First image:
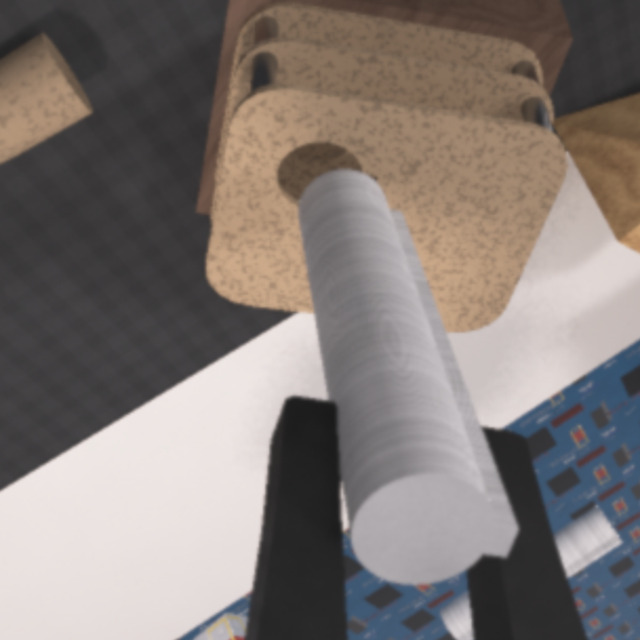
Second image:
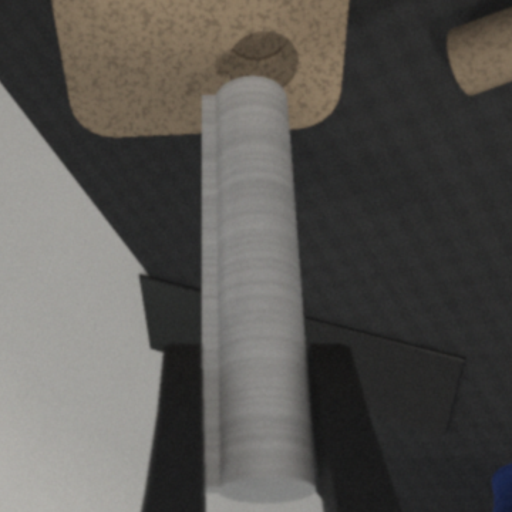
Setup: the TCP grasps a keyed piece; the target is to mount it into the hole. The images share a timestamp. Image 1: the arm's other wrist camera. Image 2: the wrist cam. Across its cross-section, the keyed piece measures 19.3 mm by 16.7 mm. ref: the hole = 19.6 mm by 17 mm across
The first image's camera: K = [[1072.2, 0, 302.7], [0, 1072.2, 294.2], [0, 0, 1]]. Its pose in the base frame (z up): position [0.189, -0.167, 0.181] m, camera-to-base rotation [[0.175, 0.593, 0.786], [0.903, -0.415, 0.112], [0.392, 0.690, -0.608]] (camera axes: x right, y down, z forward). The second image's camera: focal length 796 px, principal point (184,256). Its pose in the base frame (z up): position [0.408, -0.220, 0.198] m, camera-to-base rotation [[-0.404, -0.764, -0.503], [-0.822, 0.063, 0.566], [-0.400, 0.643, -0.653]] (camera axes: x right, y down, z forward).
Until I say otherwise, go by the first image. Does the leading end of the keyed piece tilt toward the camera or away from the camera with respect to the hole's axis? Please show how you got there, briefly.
Leading end at (342,211)
50 mm back along its center line: (378,354)
If it were straight, that would be at (350,419)
The difference has a component of 55.4 px toward the camera
At about 4.41 px/mm, that's 55.4 / 4.41 = 12.6 mm
Its back end leans asin(12.6 / 50) = 15° that way, so its leading end points away from the camera
Answer: away

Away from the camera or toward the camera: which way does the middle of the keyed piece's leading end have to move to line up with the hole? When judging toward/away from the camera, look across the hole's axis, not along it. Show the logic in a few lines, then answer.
The first image: leading end at (342,211), hole at (319,177)
The second image: leading end at (250,102), hole at (262,63)
Let g be the gap along the axis, d the offset away from the first image's camera, and s the offset to the right in the first image
s ≈ 4.1 mm
In the first image it looks 6.3 mm out along the axis: 0.61 g + 0.79 d - 0.01 s = 6.3
In the second image it looks 8.0 mm out along the axis: 0.5 g - 0.86 d + 0.08 s = 8.0
Solving: g = 12.5 mm, d = -1.6 mm
Answer: away

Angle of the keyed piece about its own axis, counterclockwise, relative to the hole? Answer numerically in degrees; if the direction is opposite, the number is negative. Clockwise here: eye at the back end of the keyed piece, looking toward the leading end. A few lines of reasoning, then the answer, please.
Across its leading end, its midline runs from (292,201) to (391,220)
Matched to the hole, that would run from (291,204) to (392,217)
So it's rolled about 3° clockwise
Answer: -3

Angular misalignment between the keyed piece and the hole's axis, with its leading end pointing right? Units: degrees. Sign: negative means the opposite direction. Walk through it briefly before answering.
Leading end at (342,211)
50 mm back along its center line: (378,354)
If it were straight, that would be at (350,419)
The difference has a component of 28.4 px right
At about 6.7 px/mm, that's 28.4 / 6.7 = 4.2 mm
Its back end leans asin(4.2 / 50) = 5° that way, so its leading end points left
Answer: -5

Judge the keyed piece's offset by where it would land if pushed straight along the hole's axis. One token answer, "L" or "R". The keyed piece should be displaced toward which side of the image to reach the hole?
L

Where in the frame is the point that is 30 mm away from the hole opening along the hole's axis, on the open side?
(321,282)

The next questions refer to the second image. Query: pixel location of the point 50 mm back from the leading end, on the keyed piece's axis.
(258,294)

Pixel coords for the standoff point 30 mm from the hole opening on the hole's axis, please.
(272,136)

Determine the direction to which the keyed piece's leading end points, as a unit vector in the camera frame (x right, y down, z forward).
[0.01, -0.85, 0.52]

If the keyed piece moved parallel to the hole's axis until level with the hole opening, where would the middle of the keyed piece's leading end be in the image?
(247,74)

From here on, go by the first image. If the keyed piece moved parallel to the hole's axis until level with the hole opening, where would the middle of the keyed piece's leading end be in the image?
(340,170)

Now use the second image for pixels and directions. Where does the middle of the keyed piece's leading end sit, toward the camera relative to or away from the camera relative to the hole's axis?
away

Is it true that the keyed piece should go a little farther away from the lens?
No

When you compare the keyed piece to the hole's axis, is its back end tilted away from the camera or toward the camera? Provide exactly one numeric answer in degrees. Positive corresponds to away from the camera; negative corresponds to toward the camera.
15
